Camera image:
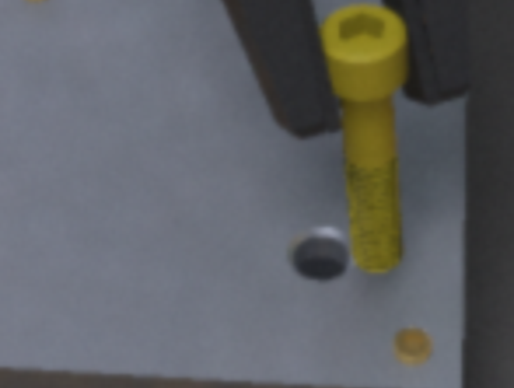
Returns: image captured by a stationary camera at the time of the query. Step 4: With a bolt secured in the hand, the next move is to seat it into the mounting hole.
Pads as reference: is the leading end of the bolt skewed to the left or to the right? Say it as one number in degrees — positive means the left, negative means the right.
0
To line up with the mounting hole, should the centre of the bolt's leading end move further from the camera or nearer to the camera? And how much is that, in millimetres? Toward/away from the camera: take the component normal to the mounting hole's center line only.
2 mm further
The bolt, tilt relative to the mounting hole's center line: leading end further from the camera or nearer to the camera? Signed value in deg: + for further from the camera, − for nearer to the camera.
-6
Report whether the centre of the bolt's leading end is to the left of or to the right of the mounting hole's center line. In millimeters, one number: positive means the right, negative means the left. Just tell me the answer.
+6
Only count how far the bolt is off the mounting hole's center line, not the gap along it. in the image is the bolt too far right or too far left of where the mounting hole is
too far right
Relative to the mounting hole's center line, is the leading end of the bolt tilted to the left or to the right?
right
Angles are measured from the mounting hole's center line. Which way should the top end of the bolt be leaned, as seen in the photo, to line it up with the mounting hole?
Right
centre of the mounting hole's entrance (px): [321, 254]
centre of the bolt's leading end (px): [378, 255]
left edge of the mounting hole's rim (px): [293, 252]
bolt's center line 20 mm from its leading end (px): [368, 125]
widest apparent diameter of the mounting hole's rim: 57 px
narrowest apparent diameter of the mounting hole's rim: 45 px
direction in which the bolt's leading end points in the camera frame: [0.07, 0.79, 0.61]
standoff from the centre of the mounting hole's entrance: 2 mm
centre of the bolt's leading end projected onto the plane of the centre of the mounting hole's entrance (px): [377, 267]
